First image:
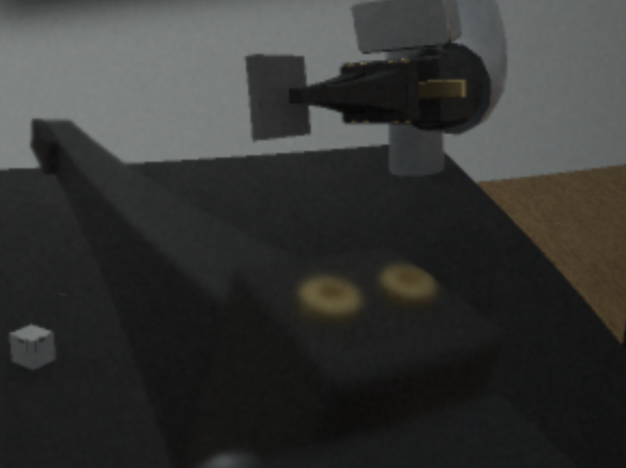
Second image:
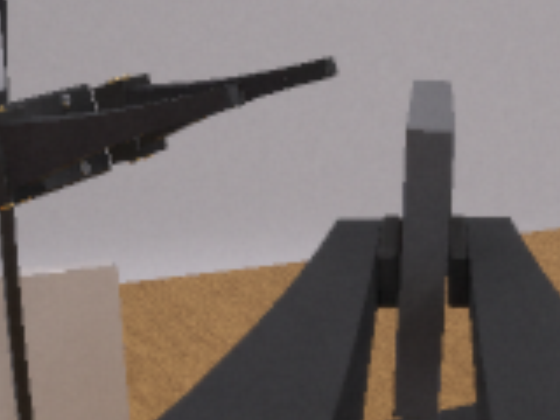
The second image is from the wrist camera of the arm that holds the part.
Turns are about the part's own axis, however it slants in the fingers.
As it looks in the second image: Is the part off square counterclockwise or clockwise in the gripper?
Clockwise
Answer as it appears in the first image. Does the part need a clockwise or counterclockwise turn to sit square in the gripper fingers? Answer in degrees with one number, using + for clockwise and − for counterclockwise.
+4
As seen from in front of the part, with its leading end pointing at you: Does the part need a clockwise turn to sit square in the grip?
Yes
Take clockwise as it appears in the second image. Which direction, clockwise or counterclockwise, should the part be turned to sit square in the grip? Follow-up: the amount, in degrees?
Counterclockwise, 4°
